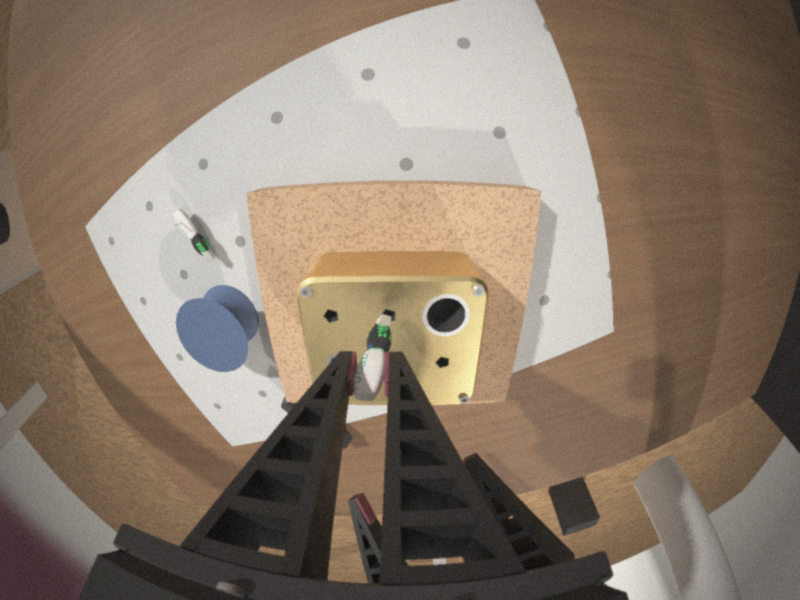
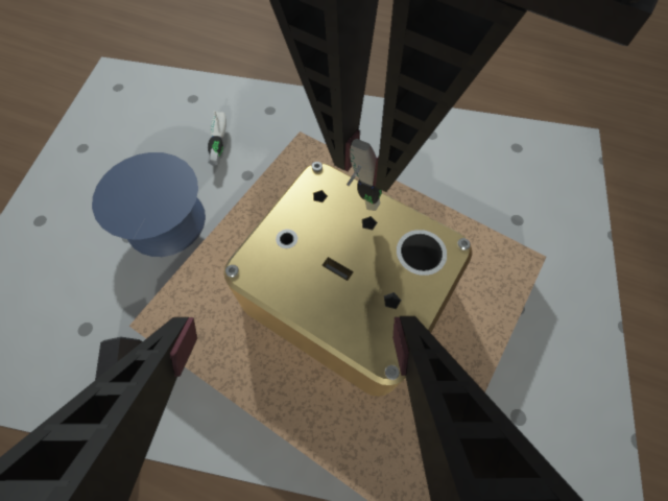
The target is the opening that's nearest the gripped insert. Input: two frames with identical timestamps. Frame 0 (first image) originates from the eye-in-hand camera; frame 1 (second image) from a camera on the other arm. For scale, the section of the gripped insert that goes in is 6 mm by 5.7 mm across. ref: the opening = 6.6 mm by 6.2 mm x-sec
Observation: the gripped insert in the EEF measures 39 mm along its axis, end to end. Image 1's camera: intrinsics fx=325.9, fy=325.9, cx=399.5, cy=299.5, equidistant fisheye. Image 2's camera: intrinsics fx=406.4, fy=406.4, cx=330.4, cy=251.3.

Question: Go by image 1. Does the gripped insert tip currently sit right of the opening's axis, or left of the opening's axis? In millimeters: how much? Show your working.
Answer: Tip at [384, 320], opening at [388, 316]
Gap along the axis ≈ 9.0 mm
Pushed straight in, it lands at [385, 309]
Its miss has a component of 3.1 px left
Scale that way ≈ 2.37 px/mm
Offset = 3.1 / 2.37 = 1.3 mm
=> left, 1.3 mm

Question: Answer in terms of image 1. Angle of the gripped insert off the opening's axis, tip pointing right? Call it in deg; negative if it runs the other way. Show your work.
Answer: Tip at [384, 320]
30 mm back along its center line: [369, 375]
If it were straight, that would be at [381, 366]
The difference has a component of 11.2 px left
At about 3.11 px/mm, that's 11.2 / 3.11 = 3.6 mm
Its tail end leans asin(3.6 / 30) = 7° that way, so its tip points right
=> +7

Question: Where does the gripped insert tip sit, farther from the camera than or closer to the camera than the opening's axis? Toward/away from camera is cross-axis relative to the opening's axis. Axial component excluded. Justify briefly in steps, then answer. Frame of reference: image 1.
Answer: Image 1: tip at [384, 320], opening at [388, 316]
Image 2: tip at [372, 205], opening at [369, 223]
Let g be the gap along the axis, d the offset away from image 1's camera, and s the offset to the right in image 1
s ≈ -1.3 mm
In image 1 it looks 1.6 mm out along the axis: 0.48 g + 0.88 d + 0.01 s = 1.6
In image 2 it looks 7.4 mm out along the axis: 0.5 g - 0.77 d - 0.38 s = 7.4
Solving: g = 9.0 mm, d = -3.1 mm
=> closer

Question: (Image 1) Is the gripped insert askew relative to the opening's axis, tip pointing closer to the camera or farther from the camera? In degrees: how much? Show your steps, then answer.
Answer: Tip at [384, 320]
30 mm back along its center line: [369, 375]
If it were straight, that would be at [381, 366]
The difference has a component of 11.5 px farther from the camera
At about 2.43 px/mm, that's 11.5 / 2.43 = 4.7 mm
Its tail end leans asin(4.7 / 30) = 9° that way, so its tip points closer to the camera
=> closer, 9°
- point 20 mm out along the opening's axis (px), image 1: [386, 341]
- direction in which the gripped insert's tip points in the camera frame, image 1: [0.13, -0.56, 0.82]
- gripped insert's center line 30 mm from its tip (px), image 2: [364, 161]
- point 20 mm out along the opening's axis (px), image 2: [373, 196]
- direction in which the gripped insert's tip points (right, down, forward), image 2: [0.19, 0.38, 0.91]
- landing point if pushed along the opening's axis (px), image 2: [370, 216]

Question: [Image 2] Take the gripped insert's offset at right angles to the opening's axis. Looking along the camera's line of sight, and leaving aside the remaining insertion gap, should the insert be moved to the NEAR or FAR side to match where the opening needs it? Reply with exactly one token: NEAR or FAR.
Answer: NEAR

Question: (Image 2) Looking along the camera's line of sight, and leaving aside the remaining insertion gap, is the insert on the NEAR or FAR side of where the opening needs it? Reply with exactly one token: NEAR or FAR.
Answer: FAR
